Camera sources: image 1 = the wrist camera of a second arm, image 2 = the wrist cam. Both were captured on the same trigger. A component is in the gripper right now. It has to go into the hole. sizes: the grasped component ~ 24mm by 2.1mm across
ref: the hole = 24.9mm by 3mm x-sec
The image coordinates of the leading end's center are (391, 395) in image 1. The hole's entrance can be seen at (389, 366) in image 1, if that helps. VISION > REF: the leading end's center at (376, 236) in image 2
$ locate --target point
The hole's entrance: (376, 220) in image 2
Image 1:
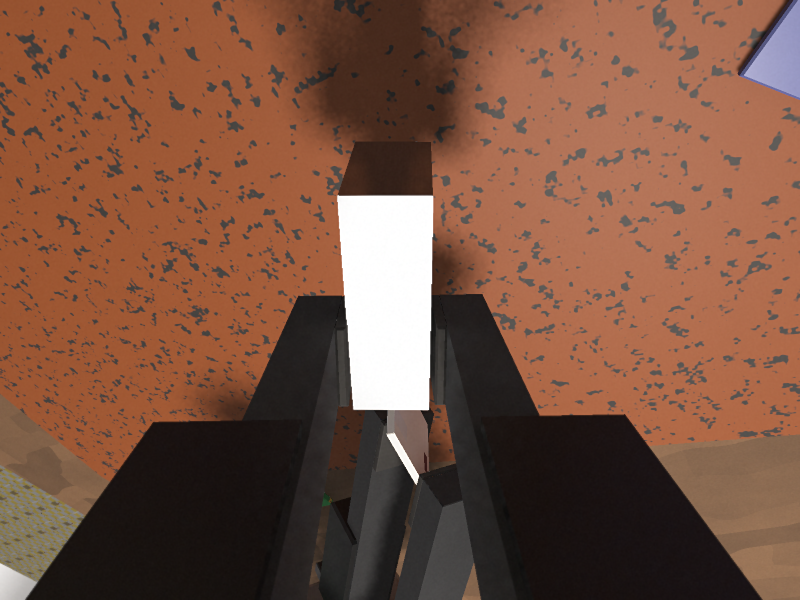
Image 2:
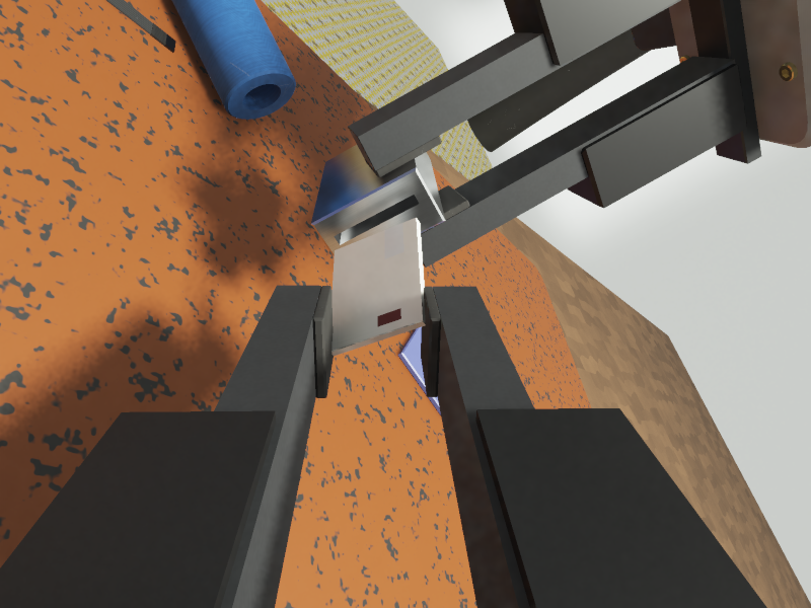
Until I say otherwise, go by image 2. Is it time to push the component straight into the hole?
No. Swing the component's tail end 20° toward the camera, pivoting on its leading end. Then push it straight in.
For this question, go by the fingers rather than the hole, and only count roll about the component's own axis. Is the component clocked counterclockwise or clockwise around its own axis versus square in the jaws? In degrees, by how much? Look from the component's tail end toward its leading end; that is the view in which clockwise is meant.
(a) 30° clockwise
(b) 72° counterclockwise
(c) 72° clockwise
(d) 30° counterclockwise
d
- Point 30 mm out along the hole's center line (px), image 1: (392, 448)
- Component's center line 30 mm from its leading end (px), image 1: (423, 455)
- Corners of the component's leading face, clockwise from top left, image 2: (334, 249), (416, 216), (419, 222), (338, 254)
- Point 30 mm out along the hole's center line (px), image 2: (375, 274)
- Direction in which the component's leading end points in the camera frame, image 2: [-0.04, -0.79, 0.61]
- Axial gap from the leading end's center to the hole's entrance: 9.9 mm
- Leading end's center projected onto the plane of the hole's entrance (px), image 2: (376, 220)
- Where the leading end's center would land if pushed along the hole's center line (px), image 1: (390, 366)
